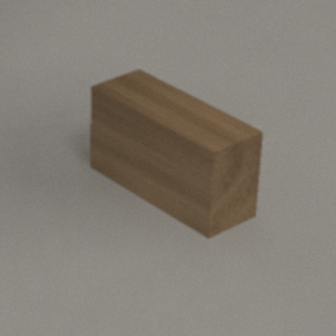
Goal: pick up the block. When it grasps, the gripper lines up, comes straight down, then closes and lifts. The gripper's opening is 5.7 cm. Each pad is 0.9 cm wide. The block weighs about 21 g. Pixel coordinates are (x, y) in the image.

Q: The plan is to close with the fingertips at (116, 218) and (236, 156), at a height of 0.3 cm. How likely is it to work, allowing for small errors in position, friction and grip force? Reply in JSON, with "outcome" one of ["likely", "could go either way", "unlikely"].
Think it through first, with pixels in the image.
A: Way in: clear.
The fingers overlap it by 2.7 cm from their tips.
Width at the pads: 2.0 cm
Once gripped, the pads press on it head-on.
Weight: about 21 g
Center of mass: (172, 150), 0.3 cm horizontally from the middle of where it's gripped
The pads can hold that.
Answer: {"outcome": "likely"}
